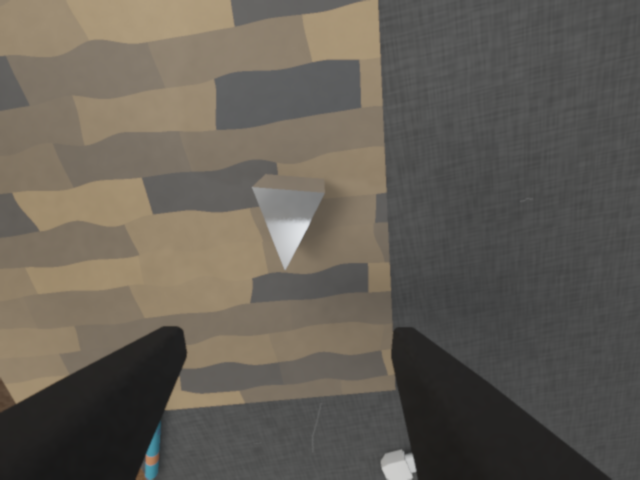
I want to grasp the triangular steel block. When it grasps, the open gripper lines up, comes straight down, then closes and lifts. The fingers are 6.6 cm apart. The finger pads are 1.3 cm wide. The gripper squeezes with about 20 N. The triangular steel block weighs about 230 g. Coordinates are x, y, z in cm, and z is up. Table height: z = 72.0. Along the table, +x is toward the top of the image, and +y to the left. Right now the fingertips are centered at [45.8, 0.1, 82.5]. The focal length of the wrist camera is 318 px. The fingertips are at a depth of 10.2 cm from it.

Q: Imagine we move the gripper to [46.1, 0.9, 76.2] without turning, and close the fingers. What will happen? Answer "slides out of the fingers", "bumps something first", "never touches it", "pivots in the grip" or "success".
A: never touches it

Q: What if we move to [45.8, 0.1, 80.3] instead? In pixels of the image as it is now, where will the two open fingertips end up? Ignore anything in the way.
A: [208, 305] and [380, 305]
